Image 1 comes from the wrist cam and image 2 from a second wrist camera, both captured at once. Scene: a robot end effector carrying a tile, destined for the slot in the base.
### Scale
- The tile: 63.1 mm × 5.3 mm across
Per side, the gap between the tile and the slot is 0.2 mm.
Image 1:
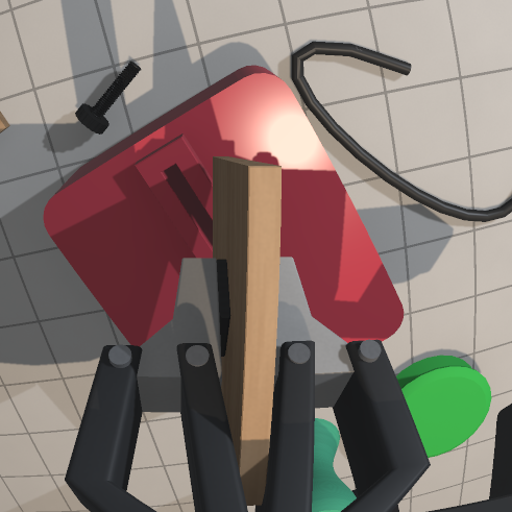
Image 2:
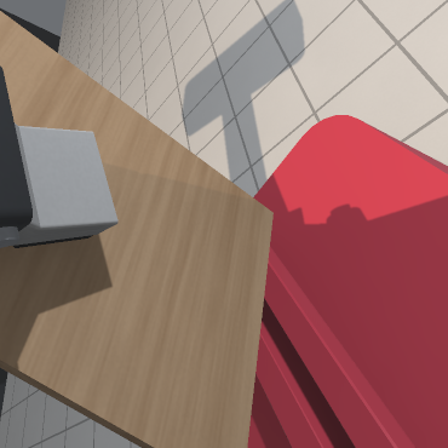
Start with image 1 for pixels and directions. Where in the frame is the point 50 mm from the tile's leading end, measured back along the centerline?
(234, 289)
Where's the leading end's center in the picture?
(220, 250)
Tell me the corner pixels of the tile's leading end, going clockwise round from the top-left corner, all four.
(212, 156), (228, 156), (226, 338), (211, 339)
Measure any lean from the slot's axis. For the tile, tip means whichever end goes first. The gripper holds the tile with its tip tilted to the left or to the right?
The tip is tilted to the left.
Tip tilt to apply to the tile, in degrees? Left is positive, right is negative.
-3.8°
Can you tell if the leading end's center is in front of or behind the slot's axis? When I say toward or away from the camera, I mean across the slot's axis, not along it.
In front
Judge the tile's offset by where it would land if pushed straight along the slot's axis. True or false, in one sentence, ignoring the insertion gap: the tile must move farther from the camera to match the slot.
True, it must move farther from the camera.
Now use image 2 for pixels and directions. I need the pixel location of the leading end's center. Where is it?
(251, 329)
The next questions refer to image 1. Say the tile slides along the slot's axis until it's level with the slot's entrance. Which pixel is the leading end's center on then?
(220, 240)
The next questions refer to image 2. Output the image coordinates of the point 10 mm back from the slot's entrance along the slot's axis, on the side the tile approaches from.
(244, 333)
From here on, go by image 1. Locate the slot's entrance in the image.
(216, 242)
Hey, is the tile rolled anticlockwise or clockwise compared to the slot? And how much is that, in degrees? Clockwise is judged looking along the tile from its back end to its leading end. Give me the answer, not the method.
Clockwise, 31.5°
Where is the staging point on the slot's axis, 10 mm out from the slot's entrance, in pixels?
(216, 254)
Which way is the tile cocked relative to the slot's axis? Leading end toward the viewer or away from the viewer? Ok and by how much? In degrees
Away, 12.5°
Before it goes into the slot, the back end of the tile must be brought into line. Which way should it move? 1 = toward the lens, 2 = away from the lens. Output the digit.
2
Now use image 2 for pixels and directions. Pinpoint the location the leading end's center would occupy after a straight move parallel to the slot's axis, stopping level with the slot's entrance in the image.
(282, 340)
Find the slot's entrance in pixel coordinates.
(278, 344)
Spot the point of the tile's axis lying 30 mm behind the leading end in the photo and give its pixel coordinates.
(147, 260)
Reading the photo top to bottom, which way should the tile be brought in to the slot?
Toward the bottom
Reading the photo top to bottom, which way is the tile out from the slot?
Toward the top
